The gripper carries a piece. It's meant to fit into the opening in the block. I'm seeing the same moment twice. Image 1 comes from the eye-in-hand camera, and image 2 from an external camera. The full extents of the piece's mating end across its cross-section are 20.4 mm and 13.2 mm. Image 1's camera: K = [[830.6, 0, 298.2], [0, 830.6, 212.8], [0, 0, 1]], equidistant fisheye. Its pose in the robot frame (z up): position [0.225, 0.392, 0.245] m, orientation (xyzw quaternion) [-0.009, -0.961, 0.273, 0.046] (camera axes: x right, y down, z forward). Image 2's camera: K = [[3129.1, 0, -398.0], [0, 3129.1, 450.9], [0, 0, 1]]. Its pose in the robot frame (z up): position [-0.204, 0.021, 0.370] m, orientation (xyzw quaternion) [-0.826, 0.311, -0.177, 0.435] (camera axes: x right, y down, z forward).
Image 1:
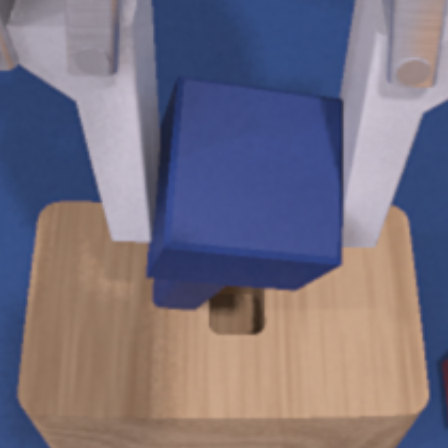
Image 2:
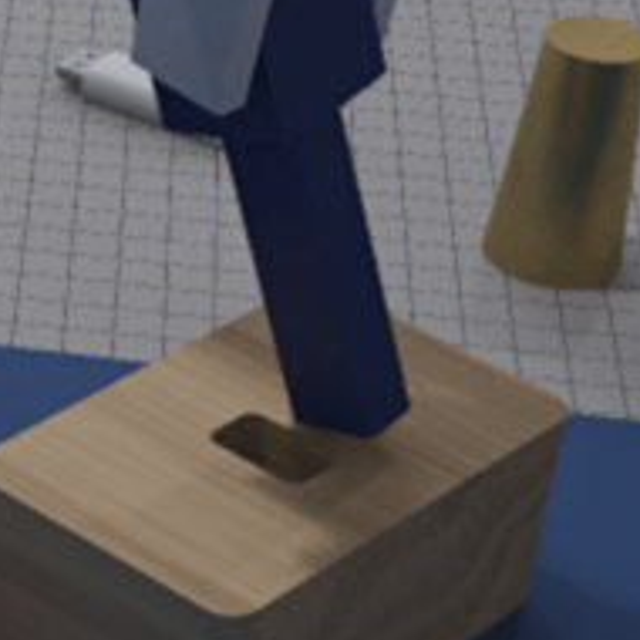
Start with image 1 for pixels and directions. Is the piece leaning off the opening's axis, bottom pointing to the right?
No
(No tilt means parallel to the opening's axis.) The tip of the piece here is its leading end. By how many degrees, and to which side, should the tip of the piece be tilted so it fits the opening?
10° to the right
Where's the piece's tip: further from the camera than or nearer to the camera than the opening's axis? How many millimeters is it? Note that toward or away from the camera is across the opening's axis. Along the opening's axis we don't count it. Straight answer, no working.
6.1 mm further
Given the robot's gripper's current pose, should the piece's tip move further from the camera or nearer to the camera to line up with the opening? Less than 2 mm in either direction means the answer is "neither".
Nearer
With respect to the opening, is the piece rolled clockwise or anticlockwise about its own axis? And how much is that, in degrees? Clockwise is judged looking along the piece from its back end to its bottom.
1° clockwise
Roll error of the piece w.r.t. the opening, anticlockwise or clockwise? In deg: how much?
1° clockwise
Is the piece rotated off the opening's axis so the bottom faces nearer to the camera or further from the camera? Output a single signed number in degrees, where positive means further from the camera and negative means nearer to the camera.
18
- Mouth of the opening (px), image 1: [236, 297]
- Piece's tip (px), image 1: [178, 271]
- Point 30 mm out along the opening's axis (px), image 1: [239, 241]
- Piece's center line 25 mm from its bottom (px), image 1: [192, 253]
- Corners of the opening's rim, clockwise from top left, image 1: [209, 260], [263, 261], [265, 335], [208, 335]
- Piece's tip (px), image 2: [351, 412]
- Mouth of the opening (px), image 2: [273, 447]
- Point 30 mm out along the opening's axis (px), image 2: [297, 311]
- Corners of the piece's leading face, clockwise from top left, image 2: [287, 420], [331, 385], [416, 404], [373, 440]
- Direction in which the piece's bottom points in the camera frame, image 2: [0.31, 0.84, 0.45]
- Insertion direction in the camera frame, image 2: [-0.02, 0.83, 0.56]
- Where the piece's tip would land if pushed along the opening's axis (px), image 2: [348, 430]
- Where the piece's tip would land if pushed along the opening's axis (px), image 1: [179, 278]
